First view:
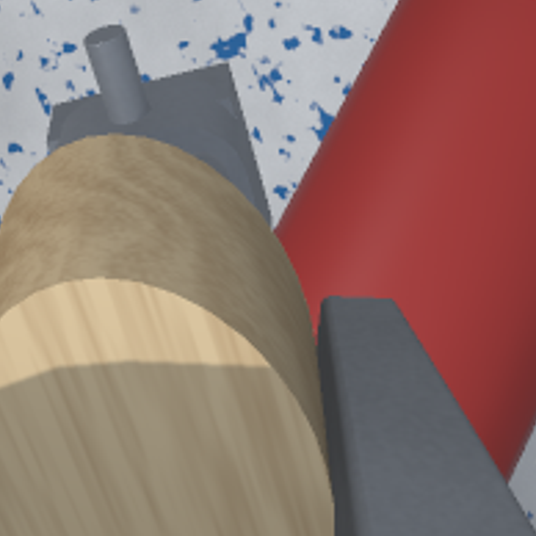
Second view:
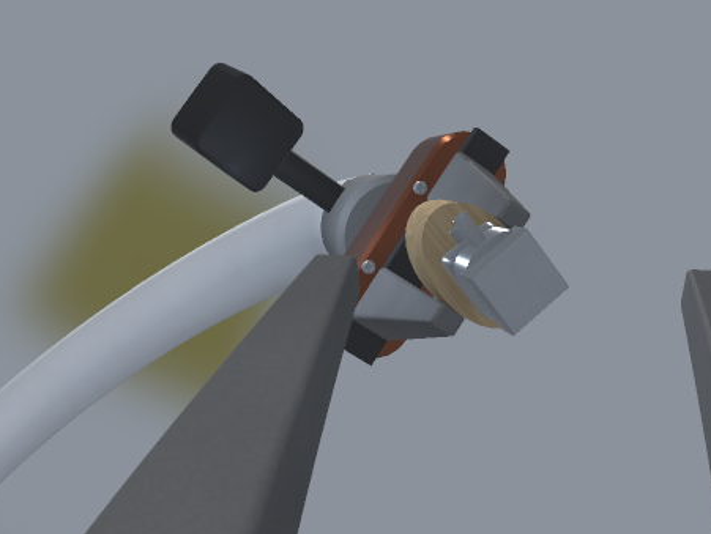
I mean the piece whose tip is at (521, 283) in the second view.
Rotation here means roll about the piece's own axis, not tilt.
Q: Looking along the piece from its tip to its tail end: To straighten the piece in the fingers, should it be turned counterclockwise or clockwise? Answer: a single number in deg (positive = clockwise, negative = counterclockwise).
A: -18
